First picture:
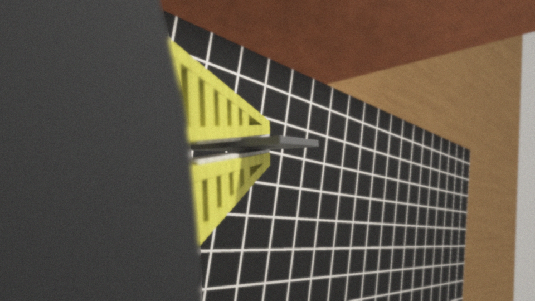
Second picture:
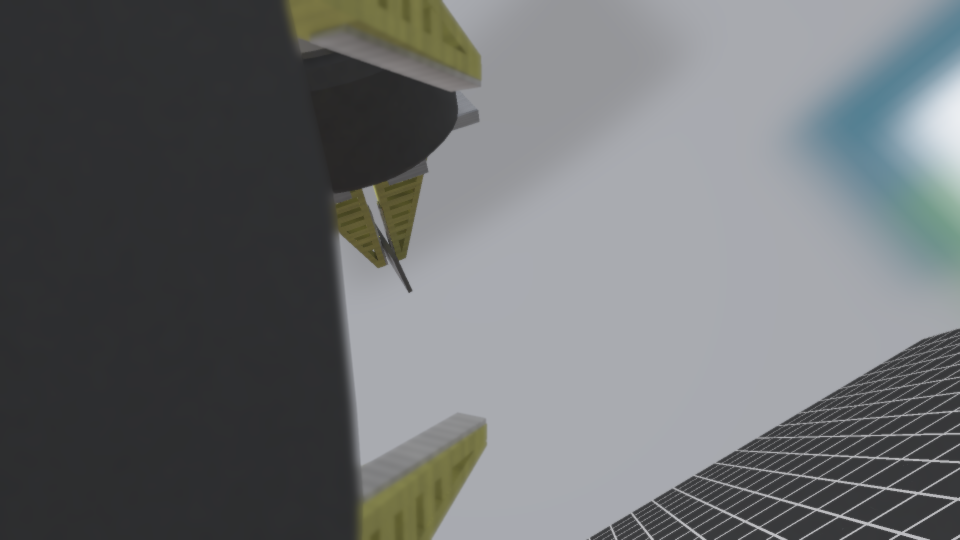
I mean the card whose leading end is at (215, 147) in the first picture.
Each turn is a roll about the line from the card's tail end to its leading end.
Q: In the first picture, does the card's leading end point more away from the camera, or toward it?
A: away

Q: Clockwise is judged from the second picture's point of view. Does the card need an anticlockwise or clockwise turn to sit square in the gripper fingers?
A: clockwise
